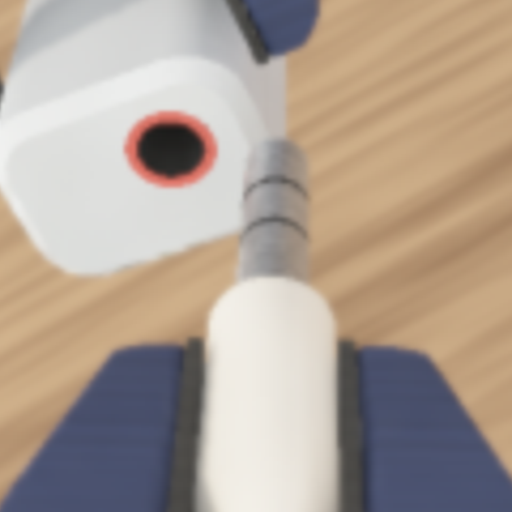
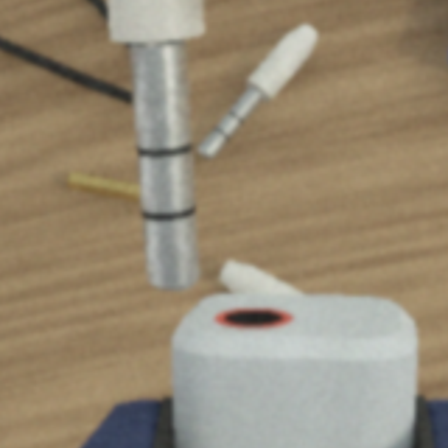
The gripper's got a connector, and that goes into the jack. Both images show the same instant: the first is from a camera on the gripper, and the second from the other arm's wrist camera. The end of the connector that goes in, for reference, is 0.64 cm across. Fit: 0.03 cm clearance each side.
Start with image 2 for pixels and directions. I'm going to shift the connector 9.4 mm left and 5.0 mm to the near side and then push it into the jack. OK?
Not yet. That move goes the wrong way. Swing the connector's back end 3 deg right and 6 deg to the far side, pivoting on its tip. Move the connector 9.4 mm right and 5.0 mm to the near side. Then push it straight in.
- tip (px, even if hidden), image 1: (277, 162)
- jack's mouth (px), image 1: (170, 149)
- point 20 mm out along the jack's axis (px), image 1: (160, 273)
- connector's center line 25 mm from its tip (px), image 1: (273, 298)
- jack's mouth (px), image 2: (253, 318)
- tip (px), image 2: (174, 285)
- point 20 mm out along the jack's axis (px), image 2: (253, 146)
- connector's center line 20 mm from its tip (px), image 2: (162, 121)
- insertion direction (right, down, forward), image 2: [-0.01, 0.92, 0.38]
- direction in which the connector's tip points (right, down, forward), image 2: [0.02, 0.87, 0.49]
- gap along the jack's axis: 2.9 mm
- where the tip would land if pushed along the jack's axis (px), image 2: (174, 308)
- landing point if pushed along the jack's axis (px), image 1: (277, 145)
